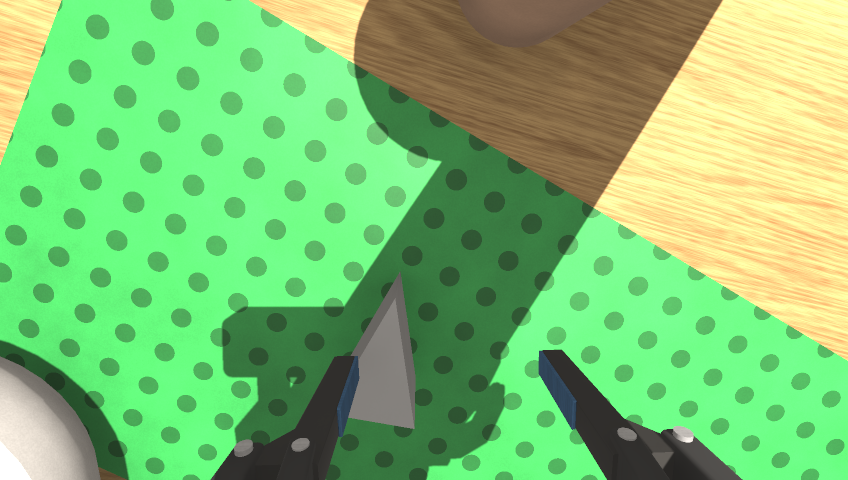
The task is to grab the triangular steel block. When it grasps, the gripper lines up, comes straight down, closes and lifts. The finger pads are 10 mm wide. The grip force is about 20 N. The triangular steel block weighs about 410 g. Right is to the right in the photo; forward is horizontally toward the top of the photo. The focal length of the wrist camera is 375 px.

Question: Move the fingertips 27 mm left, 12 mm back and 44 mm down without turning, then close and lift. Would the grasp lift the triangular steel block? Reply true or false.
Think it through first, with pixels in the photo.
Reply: Open fingertips: [322, 346] and [461, 342]
Their height above the table: 9 mm
Way in: clear.
The fingers overlap it by 35 mm from their tips.
Width at the pads: 28 mm
Once gripped, the pads press on it about 20° from head-on.
Weight: about 410 g
Center of mass: [383, 357], 2 mm horizontally from the middle of where it's gripped
The pads can hold that.
Answer: true

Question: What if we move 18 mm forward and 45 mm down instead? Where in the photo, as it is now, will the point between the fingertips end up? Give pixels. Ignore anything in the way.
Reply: [442, 288]

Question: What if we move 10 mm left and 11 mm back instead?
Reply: [423, 389]

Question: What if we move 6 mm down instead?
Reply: [447, 357]

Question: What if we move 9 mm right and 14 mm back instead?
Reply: [470, 396]

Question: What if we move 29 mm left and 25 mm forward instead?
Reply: [377, 306]

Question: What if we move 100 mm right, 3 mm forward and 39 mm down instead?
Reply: [636, 320]
